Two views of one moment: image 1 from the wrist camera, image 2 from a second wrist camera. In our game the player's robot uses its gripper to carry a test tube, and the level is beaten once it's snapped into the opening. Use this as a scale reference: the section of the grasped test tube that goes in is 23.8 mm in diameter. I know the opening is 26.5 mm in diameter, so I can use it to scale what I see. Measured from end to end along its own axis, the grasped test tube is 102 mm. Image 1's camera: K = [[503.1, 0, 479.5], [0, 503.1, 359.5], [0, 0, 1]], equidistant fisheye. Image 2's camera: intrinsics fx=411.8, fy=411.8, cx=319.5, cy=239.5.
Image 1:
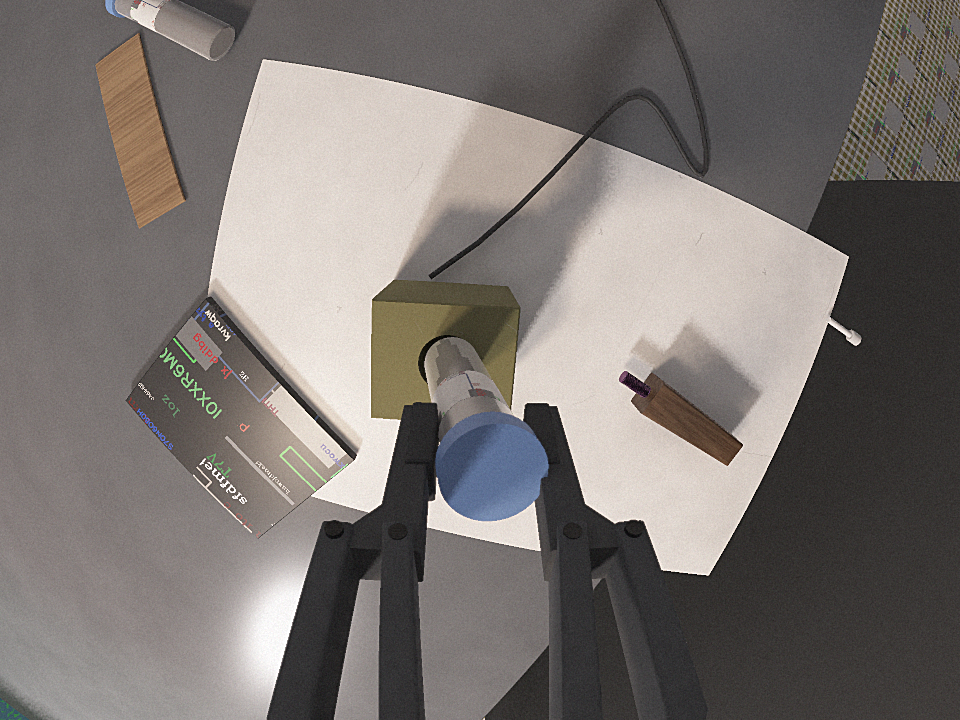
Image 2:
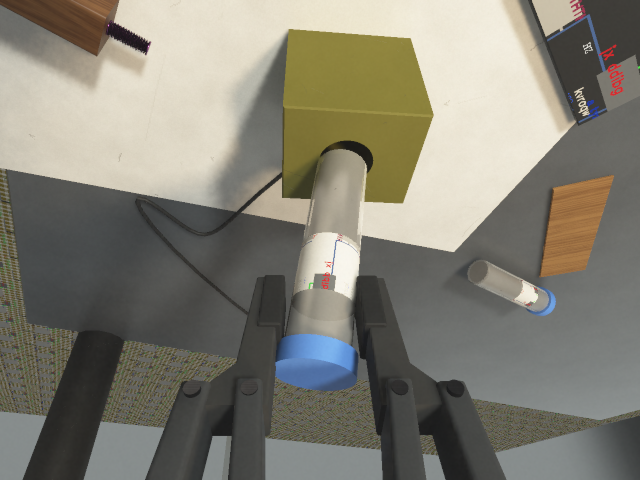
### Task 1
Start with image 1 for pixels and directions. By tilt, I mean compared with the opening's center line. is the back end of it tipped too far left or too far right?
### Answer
right
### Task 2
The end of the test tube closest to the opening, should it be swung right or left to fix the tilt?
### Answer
It should be swung right.
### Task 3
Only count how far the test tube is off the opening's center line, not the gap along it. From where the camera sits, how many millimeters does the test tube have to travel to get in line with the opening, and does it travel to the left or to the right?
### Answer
1.6 mm, to the left
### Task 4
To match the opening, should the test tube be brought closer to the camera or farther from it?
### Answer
Farther
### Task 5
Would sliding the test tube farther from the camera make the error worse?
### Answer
No
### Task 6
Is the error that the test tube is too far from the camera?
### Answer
No
